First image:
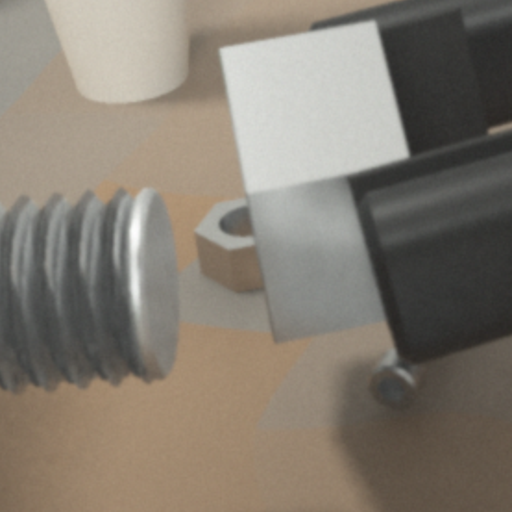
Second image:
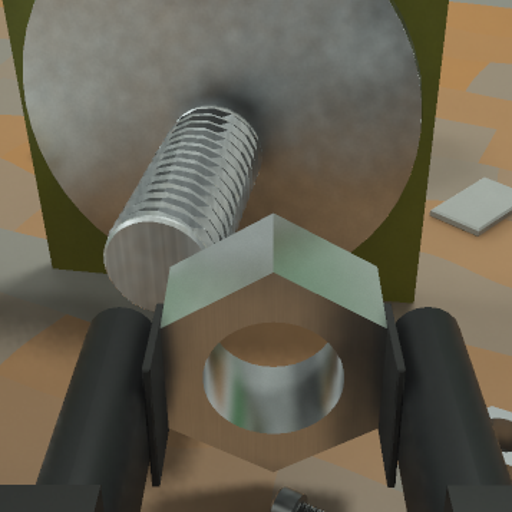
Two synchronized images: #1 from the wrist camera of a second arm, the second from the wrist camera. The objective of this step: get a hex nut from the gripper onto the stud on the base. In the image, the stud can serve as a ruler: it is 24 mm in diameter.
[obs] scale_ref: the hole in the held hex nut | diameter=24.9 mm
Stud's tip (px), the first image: (162, 283)
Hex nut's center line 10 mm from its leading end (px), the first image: (320, 183)
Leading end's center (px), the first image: (246, 198)
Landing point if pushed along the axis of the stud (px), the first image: (190, 202)
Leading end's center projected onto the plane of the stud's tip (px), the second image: (279, 293)
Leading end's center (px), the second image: (273, 315)

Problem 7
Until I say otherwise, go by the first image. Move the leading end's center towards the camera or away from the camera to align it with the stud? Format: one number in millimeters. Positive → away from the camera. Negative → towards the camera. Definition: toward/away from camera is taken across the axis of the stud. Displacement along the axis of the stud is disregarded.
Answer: -23.1

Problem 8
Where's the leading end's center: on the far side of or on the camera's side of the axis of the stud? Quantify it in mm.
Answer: 23.1 mm to the far side
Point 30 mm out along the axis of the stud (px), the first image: (412, 262)

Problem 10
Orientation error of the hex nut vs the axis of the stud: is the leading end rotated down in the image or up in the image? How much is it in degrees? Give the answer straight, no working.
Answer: 7° down
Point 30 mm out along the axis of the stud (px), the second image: (112, 361)

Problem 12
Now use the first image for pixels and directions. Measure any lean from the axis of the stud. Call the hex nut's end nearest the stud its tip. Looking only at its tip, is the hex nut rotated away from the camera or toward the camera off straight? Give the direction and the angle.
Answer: Toward the camera, 8°

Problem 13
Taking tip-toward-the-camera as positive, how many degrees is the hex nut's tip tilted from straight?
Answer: 8 degrees
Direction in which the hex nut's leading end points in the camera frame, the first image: [-0.96, 0.18, -0.21]
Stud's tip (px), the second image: (157, 269)
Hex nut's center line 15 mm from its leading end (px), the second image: (273, 362)
